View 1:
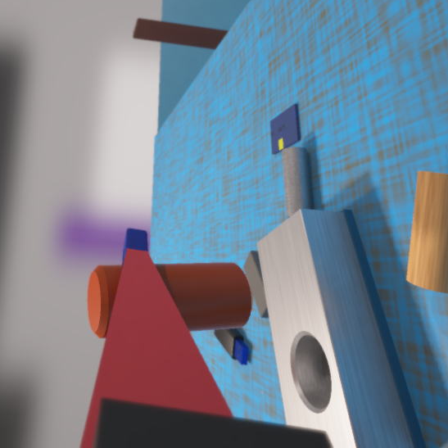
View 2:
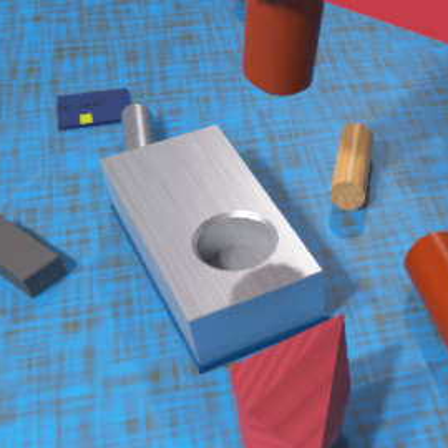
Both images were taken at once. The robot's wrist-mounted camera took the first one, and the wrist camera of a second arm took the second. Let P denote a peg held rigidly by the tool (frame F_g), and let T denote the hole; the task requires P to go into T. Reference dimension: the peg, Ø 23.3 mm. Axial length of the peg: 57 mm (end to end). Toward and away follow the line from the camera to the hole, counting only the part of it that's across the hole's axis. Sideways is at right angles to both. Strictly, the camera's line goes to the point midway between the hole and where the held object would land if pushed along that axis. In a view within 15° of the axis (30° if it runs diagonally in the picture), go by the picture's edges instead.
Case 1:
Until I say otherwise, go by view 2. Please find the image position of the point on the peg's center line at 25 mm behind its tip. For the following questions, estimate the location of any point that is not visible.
[285, 4]
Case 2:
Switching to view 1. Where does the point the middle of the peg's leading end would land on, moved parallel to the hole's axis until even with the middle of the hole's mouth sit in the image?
[336, 300]
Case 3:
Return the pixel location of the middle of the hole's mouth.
[309, 370]
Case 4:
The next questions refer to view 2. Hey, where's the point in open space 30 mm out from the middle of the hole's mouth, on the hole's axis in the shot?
[223, 168]
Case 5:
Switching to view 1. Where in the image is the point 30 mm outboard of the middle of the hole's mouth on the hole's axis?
[241, 367]
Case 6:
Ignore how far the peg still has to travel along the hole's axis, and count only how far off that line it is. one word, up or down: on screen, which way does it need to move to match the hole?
down
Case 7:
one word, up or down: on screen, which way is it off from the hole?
up
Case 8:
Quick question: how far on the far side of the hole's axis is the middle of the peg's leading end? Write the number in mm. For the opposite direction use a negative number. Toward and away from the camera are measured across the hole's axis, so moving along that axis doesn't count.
-26
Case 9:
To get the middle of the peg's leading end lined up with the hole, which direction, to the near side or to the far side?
far side
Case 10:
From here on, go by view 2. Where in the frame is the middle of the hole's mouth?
[235, 240]
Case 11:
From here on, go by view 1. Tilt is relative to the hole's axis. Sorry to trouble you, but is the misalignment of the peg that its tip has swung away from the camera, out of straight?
Yes
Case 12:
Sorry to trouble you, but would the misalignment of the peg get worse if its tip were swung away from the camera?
Yes
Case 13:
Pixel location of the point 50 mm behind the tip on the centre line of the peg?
[112, 300]
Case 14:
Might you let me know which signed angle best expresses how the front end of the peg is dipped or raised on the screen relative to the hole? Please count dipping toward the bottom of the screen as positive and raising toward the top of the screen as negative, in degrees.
-6°
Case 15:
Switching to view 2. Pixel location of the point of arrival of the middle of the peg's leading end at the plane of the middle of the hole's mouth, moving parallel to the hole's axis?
[285, 178]
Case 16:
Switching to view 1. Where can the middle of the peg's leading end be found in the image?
[237, 293]
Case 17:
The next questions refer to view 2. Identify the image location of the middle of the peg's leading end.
[277, 77]
